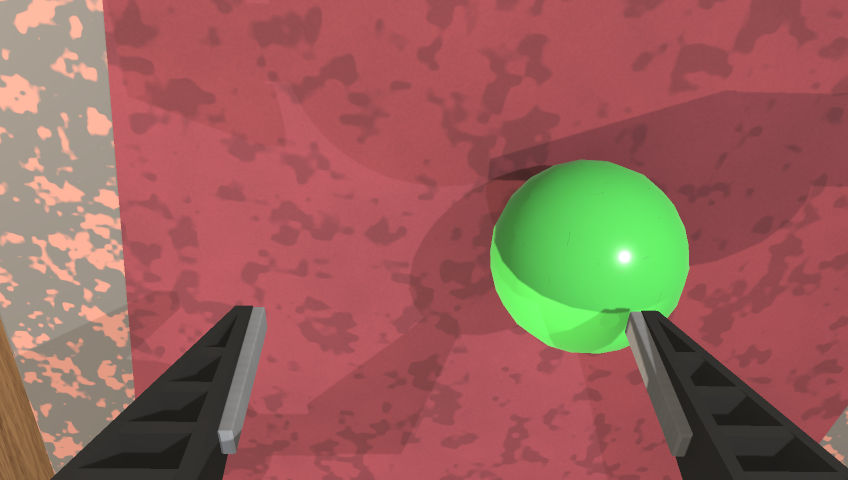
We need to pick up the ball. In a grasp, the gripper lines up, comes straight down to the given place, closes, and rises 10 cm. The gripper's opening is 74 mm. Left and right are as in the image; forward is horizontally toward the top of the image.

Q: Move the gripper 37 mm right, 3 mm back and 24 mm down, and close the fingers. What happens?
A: It's held firmly, and lifts cleanly.

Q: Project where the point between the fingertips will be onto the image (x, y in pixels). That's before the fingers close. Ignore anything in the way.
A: (597, 257)

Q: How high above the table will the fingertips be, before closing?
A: 27 mm

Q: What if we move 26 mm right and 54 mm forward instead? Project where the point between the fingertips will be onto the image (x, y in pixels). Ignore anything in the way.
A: (617, 65)

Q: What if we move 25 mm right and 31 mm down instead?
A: (545, 232)

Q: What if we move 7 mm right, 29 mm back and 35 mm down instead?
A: (465, 312)

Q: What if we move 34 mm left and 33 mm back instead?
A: (299, 429)

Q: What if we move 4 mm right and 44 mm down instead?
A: (455, 205)
